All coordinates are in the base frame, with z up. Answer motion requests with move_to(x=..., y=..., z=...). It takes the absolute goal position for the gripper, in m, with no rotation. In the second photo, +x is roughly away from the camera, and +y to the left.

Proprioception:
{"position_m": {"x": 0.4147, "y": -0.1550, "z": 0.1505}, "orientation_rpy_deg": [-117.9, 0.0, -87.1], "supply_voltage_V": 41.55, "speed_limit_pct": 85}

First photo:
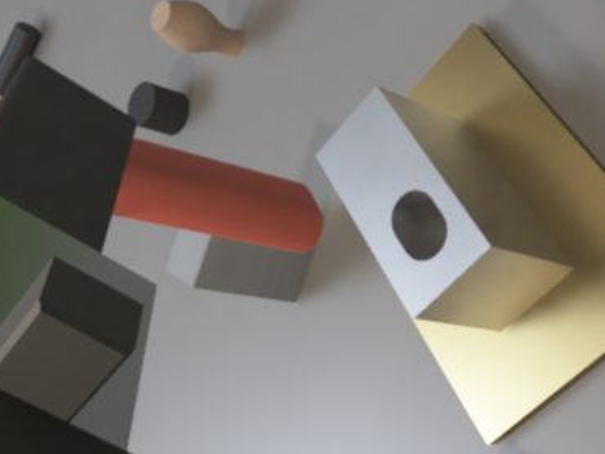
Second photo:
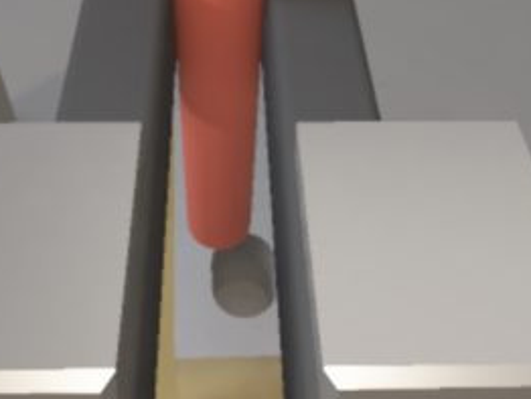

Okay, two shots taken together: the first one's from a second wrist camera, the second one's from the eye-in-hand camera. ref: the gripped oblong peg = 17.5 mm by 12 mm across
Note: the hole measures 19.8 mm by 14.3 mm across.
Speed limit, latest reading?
85%

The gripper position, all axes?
{"x": 0.4147, "y": -0.1550, "z": 0.1505}

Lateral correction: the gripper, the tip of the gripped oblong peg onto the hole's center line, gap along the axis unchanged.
move_to(x=0.4164, y=-0.1603, z=0.1505)
